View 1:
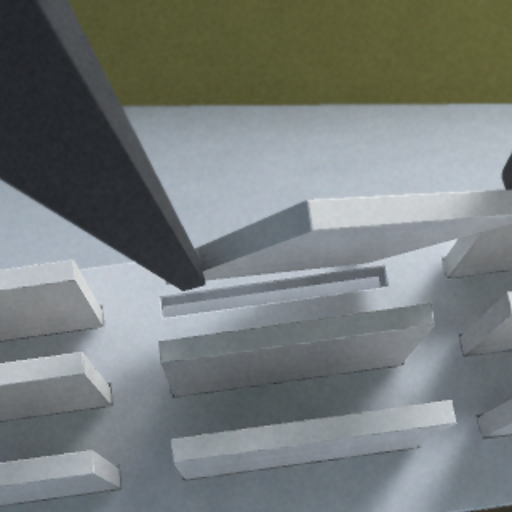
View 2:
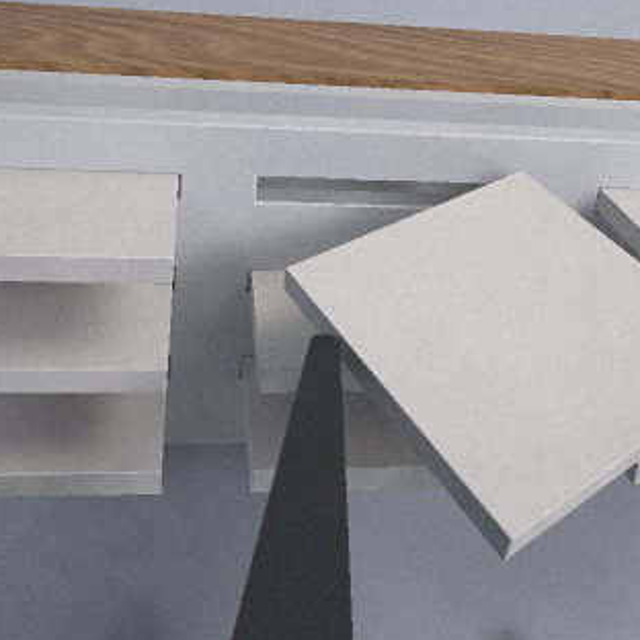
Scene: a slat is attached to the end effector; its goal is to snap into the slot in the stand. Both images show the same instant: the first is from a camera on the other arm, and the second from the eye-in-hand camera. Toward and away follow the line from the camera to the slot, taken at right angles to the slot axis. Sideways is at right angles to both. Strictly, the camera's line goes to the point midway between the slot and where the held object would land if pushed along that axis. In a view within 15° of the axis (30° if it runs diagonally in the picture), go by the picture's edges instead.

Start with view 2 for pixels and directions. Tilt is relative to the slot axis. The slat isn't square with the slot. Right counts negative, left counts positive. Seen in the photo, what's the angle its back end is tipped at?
-17.1°
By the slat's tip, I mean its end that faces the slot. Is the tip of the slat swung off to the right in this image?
No.
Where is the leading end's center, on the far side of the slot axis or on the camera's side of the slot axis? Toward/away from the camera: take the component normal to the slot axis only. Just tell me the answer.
camera's side
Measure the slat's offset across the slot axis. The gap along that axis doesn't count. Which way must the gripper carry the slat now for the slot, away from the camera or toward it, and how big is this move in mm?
Away from the camera, 1.5 mm.
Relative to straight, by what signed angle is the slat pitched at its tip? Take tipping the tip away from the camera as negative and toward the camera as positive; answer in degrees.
+27.2°
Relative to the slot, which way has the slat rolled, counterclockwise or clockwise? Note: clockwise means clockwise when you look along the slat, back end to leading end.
counterclockwise
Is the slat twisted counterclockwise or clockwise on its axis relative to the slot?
counterclockwise
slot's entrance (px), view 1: [273, 292]
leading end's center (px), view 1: [272, 263]
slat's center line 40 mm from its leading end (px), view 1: [408, 218]
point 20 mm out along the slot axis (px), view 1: [278, 258]
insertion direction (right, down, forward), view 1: [0.03, 0.23, 0.97]
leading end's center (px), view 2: [412, 223]
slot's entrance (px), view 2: [396, 194]
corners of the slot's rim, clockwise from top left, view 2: [257, 177], [531, 186], [527, 210], [255, 202]
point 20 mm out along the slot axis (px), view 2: [423, 247]
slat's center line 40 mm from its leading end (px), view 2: [600, 404]
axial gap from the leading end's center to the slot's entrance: 14.3 mm
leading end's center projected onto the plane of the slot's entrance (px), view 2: [394, 187]
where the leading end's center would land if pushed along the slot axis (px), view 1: [270, 286]
